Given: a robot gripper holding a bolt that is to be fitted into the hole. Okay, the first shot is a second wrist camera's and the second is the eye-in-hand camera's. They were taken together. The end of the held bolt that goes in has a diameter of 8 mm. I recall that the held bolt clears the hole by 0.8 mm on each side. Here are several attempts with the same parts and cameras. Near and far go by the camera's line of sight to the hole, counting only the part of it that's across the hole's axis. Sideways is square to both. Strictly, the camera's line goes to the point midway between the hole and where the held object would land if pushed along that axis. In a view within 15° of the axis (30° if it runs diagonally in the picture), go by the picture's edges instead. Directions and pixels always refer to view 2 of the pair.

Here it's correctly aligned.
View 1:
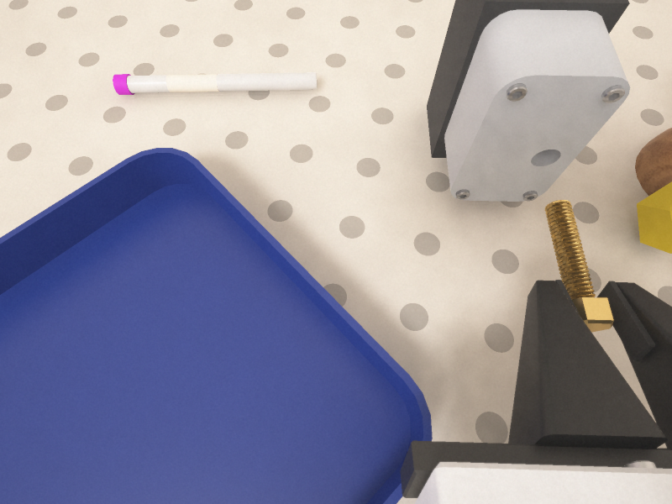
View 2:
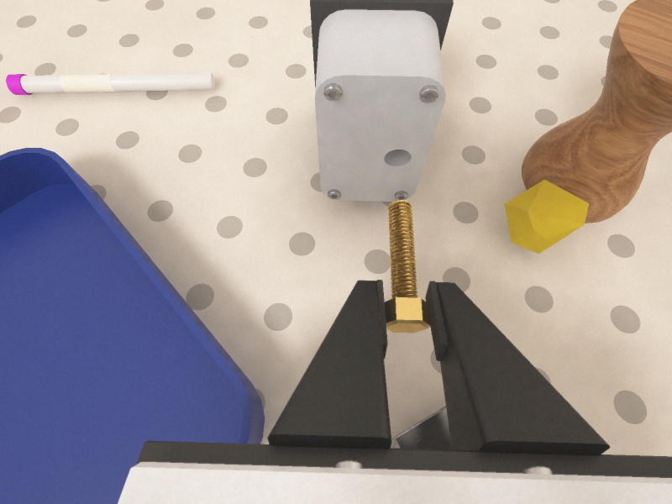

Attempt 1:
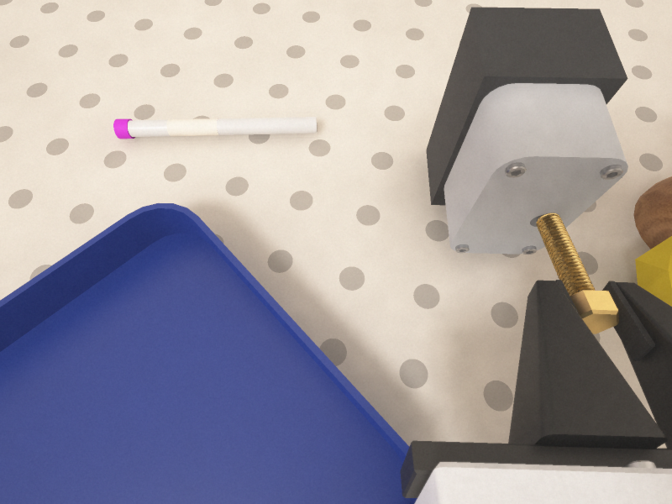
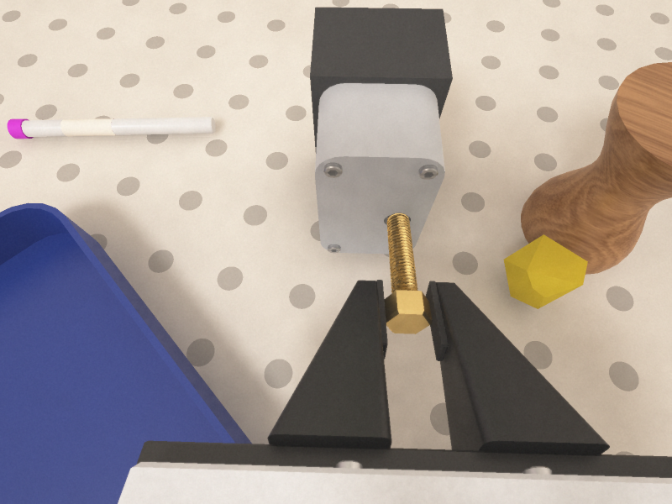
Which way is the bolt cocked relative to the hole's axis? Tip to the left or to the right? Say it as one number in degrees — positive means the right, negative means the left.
-1.9
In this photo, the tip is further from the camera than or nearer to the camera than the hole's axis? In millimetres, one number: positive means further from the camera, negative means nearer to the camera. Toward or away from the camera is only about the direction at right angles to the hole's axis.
-2.1
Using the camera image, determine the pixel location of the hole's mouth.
[397, 220]

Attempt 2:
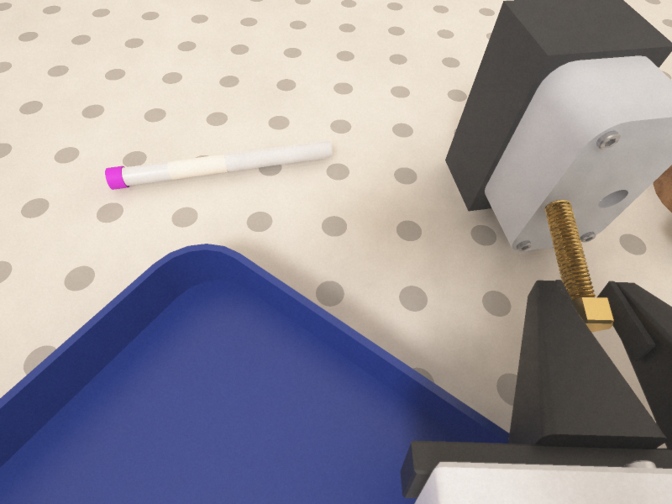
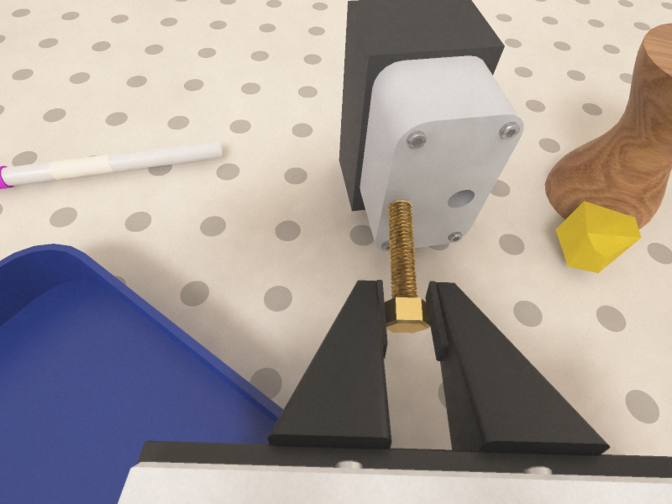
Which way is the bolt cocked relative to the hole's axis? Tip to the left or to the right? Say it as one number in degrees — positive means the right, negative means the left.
13.6
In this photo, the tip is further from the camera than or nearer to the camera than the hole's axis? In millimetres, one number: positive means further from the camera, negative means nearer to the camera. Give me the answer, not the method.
-11.6
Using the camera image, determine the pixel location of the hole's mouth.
[460, 199]

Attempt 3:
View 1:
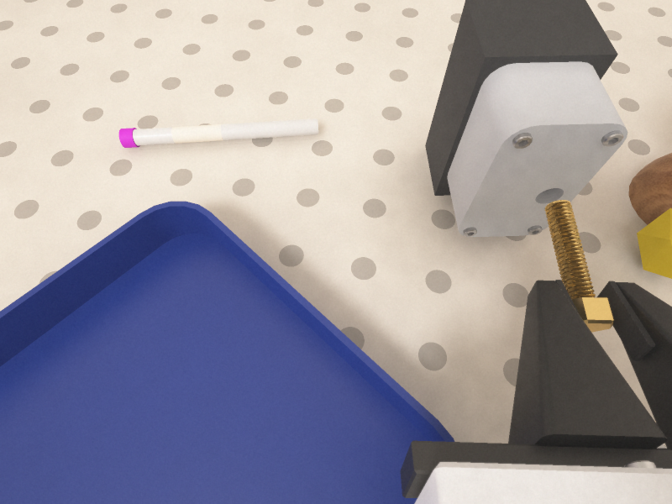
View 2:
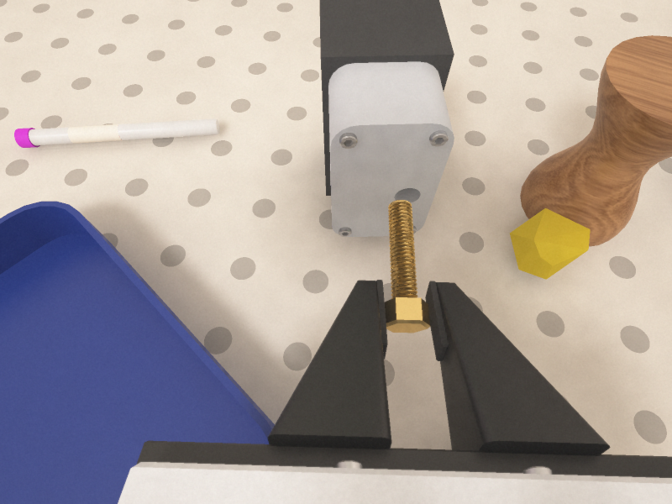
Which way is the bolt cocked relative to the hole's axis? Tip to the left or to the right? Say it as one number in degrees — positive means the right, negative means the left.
4.1
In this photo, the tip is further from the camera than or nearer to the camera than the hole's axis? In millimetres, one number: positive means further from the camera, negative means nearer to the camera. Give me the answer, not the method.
-11.0
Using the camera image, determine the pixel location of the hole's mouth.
[407, 196]

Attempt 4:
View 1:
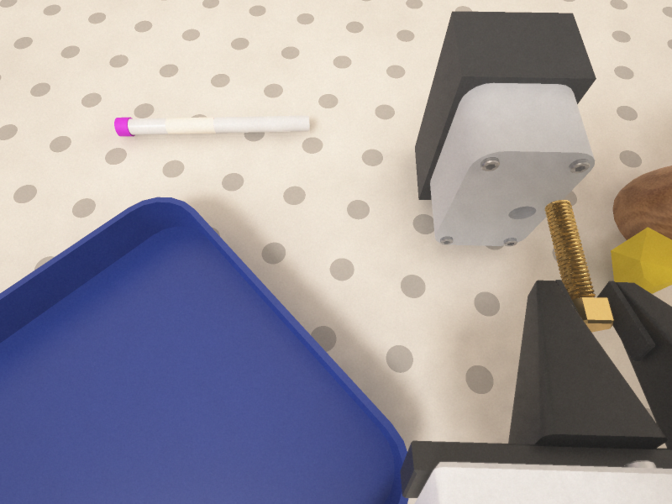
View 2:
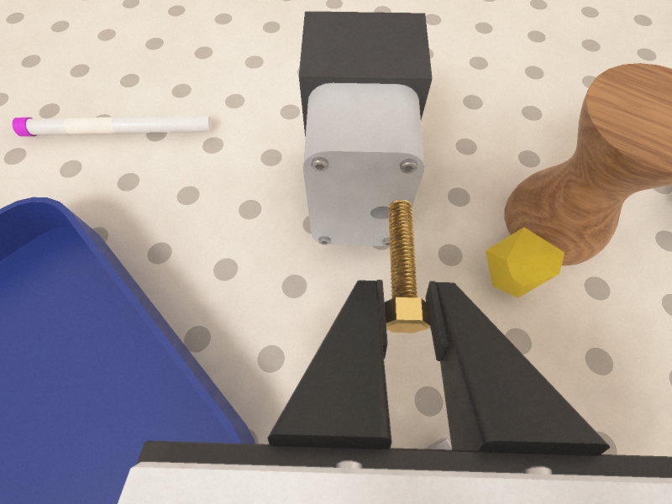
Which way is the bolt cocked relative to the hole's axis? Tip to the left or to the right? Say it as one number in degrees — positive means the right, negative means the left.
0.0
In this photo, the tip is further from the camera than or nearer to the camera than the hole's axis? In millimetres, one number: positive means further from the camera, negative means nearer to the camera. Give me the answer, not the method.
-15.1
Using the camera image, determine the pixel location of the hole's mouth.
[382, 213]

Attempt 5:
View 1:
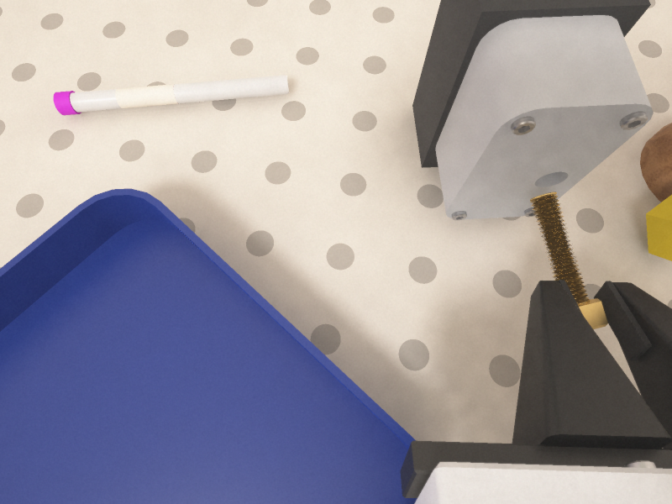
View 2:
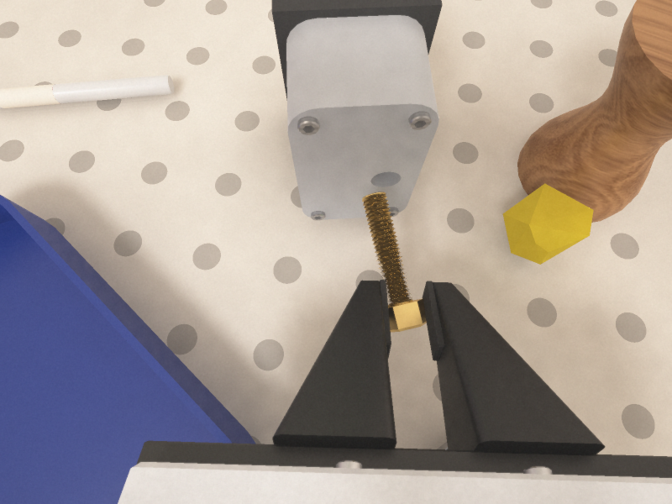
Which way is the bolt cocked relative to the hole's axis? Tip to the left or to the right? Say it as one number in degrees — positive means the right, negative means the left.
-8.0
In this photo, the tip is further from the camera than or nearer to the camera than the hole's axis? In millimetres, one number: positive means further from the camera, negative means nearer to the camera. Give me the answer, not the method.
-1.6
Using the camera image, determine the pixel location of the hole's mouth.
[385, 179]
